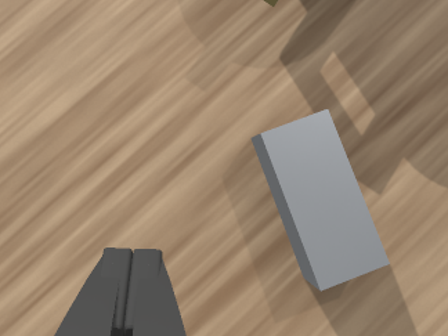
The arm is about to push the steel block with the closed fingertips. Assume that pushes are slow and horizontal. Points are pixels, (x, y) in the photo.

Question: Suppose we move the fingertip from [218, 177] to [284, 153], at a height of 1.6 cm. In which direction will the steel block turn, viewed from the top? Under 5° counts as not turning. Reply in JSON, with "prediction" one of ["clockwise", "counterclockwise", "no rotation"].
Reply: {"prediction": "clockwise"}
